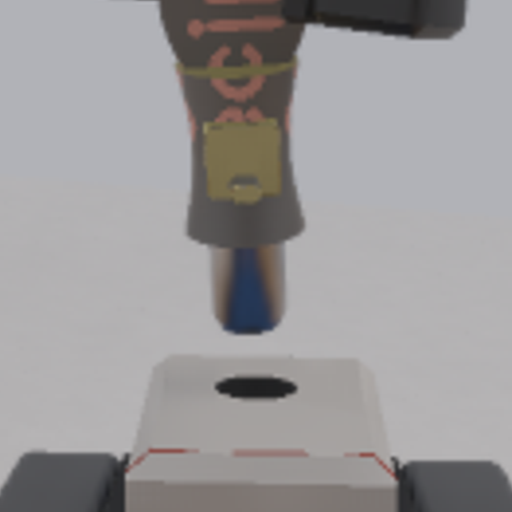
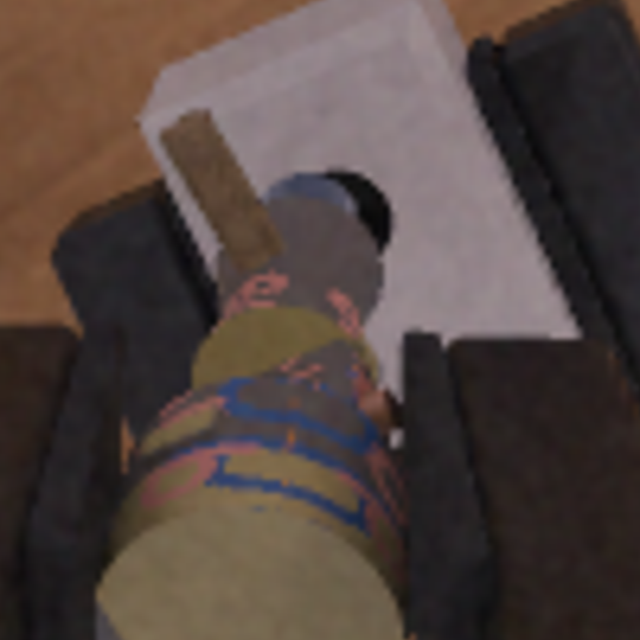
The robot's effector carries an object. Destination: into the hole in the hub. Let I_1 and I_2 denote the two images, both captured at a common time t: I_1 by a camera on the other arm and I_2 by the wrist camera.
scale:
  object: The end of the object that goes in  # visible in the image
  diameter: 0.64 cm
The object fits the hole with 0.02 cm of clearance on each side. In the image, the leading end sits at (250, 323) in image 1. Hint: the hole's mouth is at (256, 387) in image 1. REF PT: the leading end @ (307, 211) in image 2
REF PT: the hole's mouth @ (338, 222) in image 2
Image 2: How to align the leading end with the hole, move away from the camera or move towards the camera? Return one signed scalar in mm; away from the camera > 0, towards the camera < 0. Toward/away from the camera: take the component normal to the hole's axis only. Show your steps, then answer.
Image 2: leading end at (307, 211), hole at (338, 222)
Image 1: leading end at (250, 323), hole at (256, 387)
Let g be the gap along the axis, d the offset away from image 2's camera, and s the offset to the right in image 2
s ≈ -2.0 mm
In image 2 it looks -0.3 mm out along the axis: 0.29 g + 0.96 d + 0.02 s = -0.3
In image 1 it looks 5.3 mm out along the axis: 0.96 g - 0.23 d - 0.17 s = 5.3
Solving: g = 4.8 mm, d = -1.7 mm
So: +1.7
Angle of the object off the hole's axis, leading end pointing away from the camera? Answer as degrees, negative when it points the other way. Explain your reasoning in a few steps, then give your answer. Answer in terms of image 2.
Leading end at (307, 211)
30 mm back along its center line: (272, 460)
If it were straight, that would be at (271, 377)
The difference has a component of 84.4 px away from the camera
At about 18.43 px/mm, that's 84.4 / 18.43 = 4.6 mm
Its rear end leans asin(4.6 / 30) = 9° that way, so its leading end points towards the camera
So: -9
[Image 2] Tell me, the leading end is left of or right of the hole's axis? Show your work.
Leading end at (307, 211), hole at (338, 222)
Gap along the axis ≈ 4.8 mm
Pushed straight in, it lands at (312, 190)
Its miss has a component of 32.1 px left
Scale that way ≈ 15.73 px/mm
Offset = 32.1 / 15.73 = 2.0 mm
So: Left
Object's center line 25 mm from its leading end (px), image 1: (235, 29)
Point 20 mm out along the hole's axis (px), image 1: (261, 147)
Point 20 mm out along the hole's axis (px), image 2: (320, 323)
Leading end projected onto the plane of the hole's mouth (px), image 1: (249, 378)
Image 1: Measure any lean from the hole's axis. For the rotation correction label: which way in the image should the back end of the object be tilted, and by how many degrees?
Right, 4°
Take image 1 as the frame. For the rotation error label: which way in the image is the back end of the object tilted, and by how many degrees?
Left, 4°
